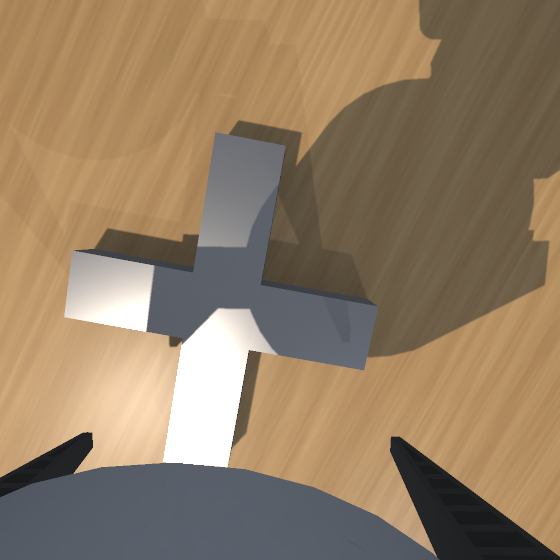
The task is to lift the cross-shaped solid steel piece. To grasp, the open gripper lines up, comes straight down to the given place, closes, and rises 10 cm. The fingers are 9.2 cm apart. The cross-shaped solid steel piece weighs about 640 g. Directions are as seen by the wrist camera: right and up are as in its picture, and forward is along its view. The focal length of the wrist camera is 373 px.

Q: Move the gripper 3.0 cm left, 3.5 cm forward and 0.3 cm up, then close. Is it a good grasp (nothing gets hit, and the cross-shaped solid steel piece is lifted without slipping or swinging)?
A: No.

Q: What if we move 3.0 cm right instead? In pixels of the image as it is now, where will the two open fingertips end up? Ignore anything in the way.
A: [190, 439] and [487, 444]

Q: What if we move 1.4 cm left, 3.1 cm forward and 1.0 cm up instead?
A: [97, 380] and [331, 384]

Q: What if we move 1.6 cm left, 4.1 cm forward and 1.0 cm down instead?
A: [104, 421] and [323, 424]

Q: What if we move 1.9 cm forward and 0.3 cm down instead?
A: [119, 425] and [374, 428]

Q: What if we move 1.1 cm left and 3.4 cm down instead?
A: [55, 550] and [353, 553]

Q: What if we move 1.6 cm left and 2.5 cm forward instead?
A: [82, 411] and [327, 414]
